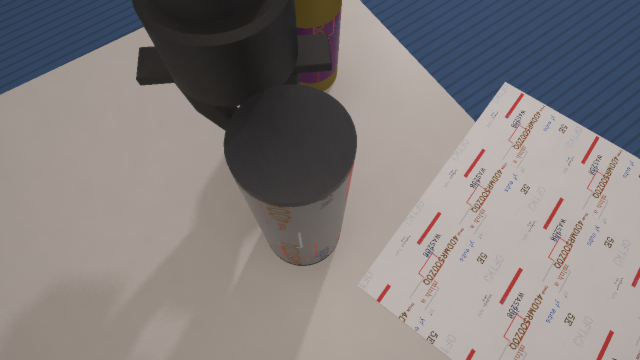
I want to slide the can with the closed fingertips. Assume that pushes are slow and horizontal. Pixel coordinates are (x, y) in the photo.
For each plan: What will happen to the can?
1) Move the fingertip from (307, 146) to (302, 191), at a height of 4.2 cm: It slides along, and stays upright.
